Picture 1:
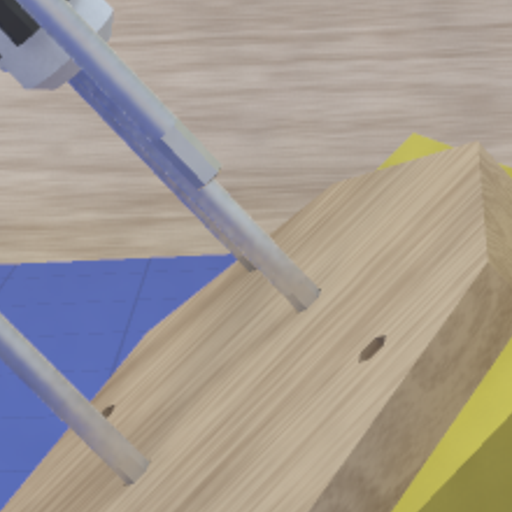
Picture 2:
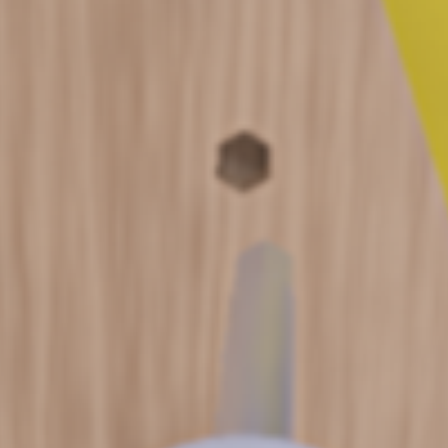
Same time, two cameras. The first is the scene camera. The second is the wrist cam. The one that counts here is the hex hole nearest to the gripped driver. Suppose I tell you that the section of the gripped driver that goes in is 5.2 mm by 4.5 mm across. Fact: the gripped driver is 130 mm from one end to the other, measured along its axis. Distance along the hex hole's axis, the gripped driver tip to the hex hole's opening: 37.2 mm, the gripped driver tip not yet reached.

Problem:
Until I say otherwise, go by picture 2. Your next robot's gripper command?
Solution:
Shift the gripped driver 1.7 mm left. Then guide it straight in.
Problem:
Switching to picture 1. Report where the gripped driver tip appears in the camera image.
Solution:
(210, 178)
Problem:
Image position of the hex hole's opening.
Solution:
(372, 348)
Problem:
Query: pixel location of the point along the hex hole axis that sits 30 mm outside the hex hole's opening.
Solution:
(241, 210)
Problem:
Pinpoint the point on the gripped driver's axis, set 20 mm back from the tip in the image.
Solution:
(118, 81)
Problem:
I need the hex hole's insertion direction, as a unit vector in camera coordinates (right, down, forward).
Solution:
[0.65, 0.73, 0.21]
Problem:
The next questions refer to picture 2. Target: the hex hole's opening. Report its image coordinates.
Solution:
(243, 162)
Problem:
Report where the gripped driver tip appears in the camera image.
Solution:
(264, 270)
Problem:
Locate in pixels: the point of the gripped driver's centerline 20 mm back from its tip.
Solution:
(259, 347)
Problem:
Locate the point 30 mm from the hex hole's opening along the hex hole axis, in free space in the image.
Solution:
(243, 245)
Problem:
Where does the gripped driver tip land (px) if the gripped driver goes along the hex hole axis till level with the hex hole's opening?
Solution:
(261, 163)
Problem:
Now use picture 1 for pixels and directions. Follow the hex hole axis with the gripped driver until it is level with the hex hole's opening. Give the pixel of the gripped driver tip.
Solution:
(374, 351)
